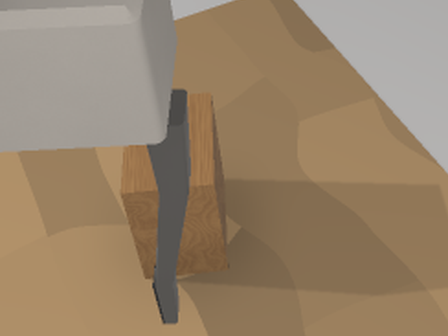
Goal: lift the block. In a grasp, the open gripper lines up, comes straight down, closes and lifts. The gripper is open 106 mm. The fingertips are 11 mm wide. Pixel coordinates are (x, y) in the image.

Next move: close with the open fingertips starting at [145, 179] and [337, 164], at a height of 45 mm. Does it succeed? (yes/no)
no
